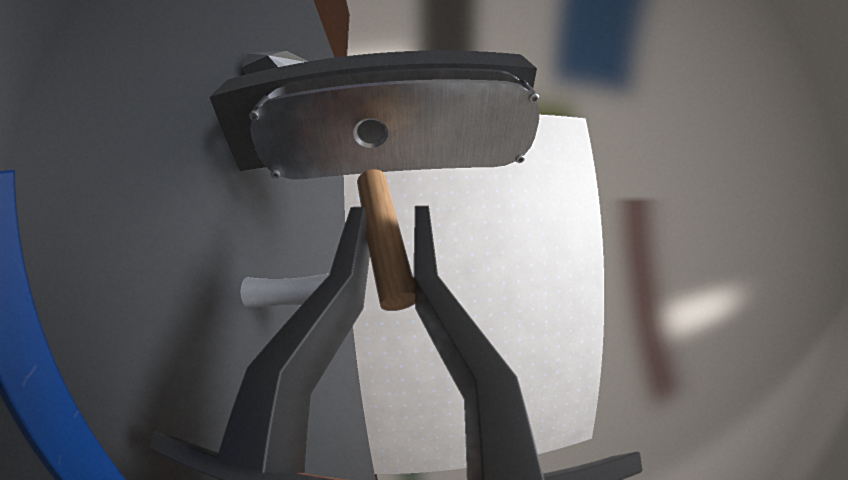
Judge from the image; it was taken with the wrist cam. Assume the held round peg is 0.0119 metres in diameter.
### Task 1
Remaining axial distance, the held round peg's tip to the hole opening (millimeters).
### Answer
20.1 mm
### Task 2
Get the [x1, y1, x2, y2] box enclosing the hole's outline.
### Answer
[356, 121, 385, 145]
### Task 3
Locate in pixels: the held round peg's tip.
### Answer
(371, 180)
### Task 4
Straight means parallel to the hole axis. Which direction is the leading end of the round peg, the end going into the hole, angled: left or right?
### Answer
left
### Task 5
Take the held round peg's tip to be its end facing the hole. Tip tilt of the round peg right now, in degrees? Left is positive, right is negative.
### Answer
+11°
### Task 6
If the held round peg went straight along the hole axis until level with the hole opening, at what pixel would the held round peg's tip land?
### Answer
(373, 152)
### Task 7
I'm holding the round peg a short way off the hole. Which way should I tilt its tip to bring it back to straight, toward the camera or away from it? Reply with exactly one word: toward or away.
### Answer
away
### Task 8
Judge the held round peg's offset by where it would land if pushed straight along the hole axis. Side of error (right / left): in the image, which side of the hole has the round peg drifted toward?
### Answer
Right
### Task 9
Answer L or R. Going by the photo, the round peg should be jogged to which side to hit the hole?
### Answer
L
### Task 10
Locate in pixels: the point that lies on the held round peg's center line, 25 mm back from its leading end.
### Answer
(382, 228)
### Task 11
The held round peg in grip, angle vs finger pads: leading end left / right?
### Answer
left
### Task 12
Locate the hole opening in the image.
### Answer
(370, 133)
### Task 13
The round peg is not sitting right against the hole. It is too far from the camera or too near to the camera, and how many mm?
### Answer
Too far from the camera, by 10.0 mm.
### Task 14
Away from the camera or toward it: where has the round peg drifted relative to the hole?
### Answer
Away from it
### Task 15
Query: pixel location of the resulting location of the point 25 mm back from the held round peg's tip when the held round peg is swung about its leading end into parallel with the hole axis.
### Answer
(369, 226)
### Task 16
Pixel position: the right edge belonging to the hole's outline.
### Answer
(385, 134)
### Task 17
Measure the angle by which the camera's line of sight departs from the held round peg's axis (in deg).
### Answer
43
